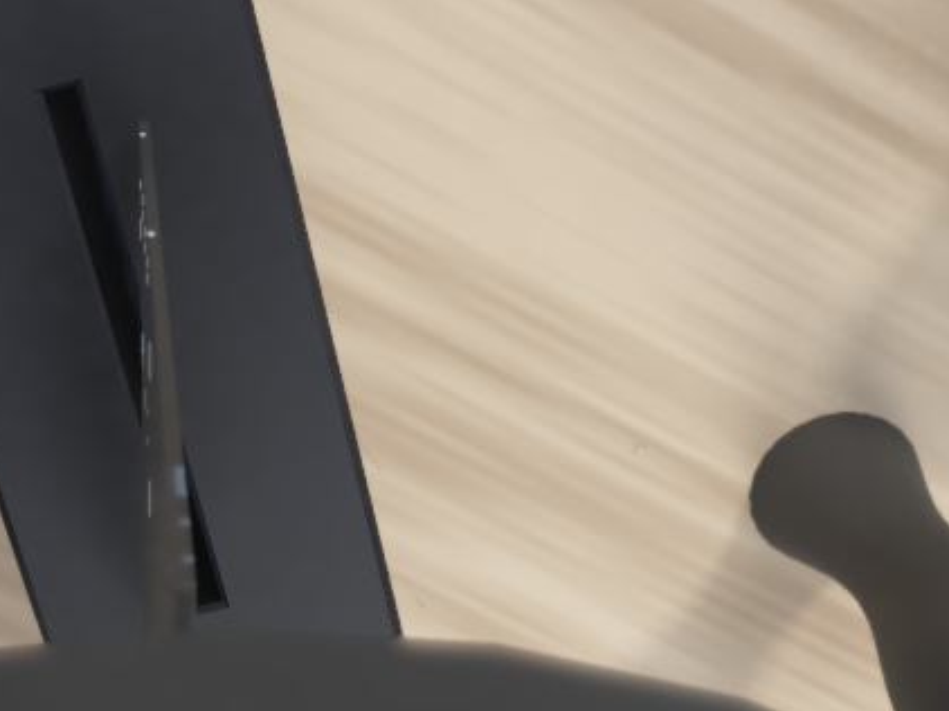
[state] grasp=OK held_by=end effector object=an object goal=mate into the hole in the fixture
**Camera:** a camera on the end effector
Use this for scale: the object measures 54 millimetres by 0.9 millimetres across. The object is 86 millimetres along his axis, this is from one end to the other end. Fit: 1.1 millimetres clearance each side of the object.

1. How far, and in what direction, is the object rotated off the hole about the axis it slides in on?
14.4 degrees clockwise
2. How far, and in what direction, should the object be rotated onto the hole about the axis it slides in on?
14.4 degrees counterclockwise
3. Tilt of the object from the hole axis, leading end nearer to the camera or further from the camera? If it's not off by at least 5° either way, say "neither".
neither
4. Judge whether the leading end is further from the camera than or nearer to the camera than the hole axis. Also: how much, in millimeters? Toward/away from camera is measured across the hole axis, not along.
further, 1.9 mm
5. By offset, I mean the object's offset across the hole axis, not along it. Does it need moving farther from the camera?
No.
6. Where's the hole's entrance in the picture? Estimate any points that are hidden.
[138, 365]
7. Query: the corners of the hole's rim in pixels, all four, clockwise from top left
[42, 95], [75, 86], [222, 603], [193, 610]
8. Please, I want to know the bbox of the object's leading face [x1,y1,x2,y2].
[139, 135, 152, 624]
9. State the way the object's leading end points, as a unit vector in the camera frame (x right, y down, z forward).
[0.02, -0.40, 0.92]
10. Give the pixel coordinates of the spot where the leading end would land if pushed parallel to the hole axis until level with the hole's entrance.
[145, 383]
